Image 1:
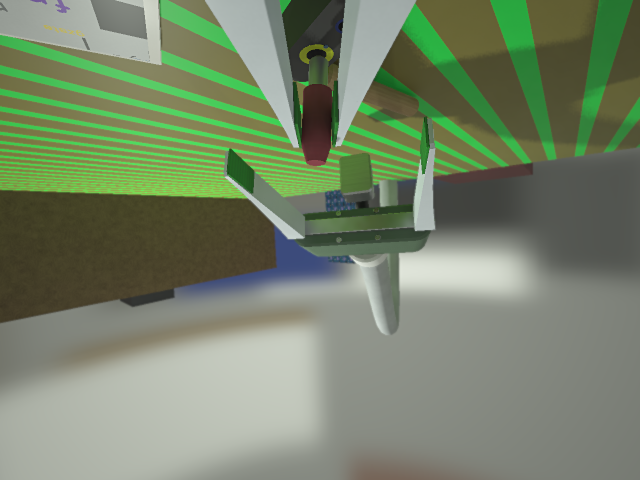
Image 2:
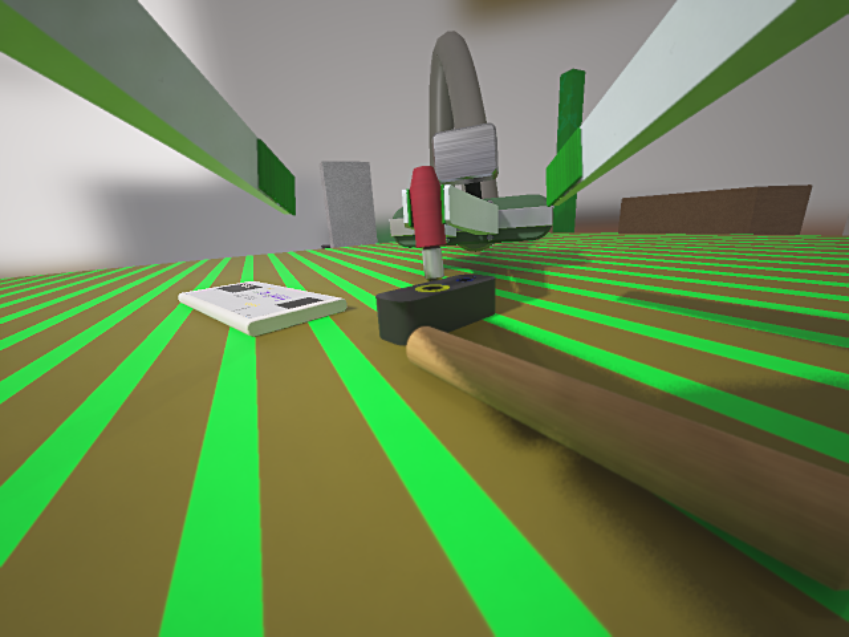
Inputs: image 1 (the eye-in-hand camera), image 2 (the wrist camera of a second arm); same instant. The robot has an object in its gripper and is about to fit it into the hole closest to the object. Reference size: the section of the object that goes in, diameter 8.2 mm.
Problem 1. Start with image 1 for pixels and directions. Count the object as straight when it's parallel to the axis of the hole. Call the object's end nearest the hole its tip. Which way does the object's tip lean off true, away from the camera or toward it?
Away
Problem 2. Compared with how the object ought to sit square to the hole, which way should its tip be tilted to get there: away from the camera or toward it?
Toward it
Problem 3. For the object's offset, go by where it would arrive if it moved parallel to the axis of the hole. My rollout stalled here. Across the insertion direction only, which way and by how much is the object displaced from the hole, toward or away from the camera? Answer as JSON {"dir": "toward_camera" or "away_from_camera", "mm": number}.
{"dir": "toward_camera", "mm": 1.7}
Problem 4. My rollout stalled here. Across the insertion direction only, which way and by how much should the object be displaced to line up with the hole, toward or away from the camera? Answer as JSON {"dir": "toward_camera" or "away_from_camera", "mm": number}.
{"dir": "away_from_camera", "mm": 1.7}
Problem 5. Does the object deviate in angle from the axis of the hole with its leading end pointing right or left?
right
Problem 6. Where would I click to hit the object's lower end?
x=318, y=60
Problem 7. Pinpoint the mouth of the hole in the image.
x=316, y=55
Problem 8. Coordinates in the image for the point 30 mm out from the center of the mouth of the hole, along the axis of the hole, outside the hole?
x=319, y=126
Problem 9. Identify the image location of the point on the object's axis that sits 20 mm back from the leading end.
x=317, y=106
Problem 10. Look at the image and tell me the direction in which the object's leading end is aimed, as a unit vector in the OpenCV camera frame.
[0.03, -1.00, 0.04]
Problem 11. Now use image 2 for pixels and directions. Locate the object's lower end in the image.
x=434, y=280
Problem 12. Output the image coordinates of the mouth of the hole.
x=432, y=288
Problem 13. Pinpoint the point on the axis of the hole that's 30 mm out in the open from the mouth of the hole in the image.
x=428, y=212
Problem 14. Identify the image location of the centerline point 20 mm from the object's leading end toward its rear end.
x=429, y=231
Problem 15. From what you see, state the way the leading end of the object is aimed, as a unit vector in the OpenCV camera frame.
[0.11, 0.98, 0.17]
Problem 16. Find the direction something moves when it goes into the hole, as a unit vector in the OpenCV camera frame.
[0.06, 0.96, 0.29]
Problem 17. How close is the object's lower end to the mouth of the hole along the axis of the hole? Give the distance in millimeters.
3.0 mm
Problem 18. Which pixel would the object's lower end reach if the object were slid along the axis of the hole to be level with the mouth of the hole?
x=435, y=287
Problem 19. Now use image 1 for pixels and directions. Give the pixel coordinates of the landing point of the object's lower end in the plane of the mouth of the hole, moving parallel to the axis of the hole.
x=318, y=52
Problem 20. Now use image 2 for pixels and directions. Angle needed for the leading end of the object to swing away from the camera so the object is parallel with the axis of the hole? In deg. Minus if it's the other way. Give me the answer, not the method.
+6.8
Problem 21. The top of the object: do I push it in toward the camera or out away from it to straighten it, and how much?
In toward the camera, 6.8 degrees
